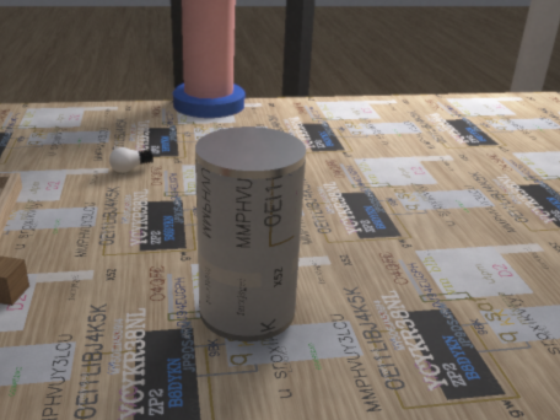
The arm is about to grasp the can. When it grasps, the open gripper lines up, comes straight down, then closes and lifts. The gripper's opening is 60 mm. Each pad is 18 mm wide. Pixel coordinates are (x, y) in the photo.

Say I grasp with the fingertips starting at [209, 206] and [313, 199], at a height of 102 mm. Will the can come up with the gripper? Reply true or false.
false
